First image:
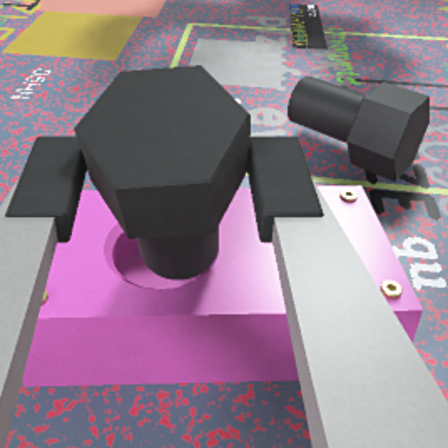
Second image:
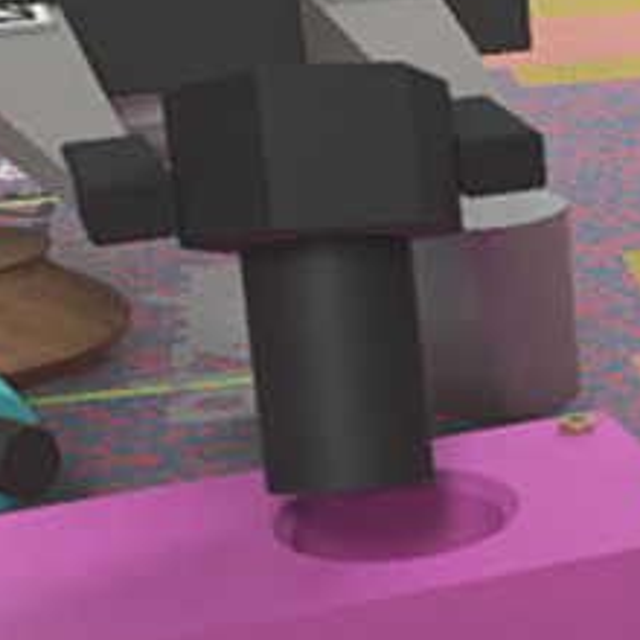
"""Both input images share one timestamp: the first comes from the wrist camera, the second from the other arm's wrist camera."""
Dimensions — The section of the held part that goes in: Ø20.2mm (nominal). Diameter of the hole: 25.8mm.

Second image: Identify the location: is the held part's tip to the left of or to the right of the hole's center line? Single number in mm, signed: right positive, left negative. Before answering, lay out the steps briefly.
Tip at (351, 485), hole at (396, 512)
Gap along the axis ≈ 3.4 mm
Pushed straight in, it lands at (354, 512)
Its miss has a component of 41.6 px left
Scale that way ≈ 8.41 px/mm
Offset = 41.6 / 8.41 = 4.9 mm
=> -4.9
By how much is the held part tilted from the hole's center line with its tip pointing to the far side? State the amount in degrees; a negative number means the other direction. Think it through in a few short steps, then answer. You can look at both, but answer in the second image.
If it were straight, the held part would be seen about 69° from end-on
It's seen about 88° from end-on
Its rear end leans 88 - 69 = 19° to the far side, so its tip points to the near side
=> -19
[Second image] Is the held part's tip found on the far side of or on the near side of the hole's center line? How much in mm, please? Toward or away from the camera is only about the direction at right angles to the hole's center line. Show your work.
The second image: tip at (351, 485), hole at (396, 512)
The first image: tip at (179, 242), hole at (161, 245)
Let g be the gap along the axis, d the offset away from the second image's camera, and s the offset to the right in the second image
s ≈ -4.9 mm
In the second image it looks 3.8 mm out along the axis: 0.93 g + 0.37 d = 3.8
In the first image it looks 0.6 mm out along the axis: 0.73 g - 0.67 d + 0.15 s = 0.6
Solving: g = 3.4 mm, d = 1.7 mm
=> Far side, 1.7 mm
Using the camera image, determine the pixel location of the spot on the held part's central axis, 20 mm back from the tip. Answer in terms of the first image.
(172, 198)
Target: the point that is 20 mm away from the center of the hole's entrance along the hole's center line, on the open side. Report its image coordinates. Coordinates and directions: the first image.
(160, 183)
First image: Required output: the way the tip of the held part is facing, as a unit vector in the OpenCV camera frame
[0.07, 0.66, 0.75]
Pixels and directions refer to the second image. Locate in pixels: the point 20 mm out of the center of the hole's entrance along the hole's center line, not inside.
(378, 353)
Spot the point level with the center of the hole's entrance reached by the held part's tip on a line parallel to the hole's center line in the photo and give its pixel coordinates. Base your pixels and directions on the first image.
(179, 252)
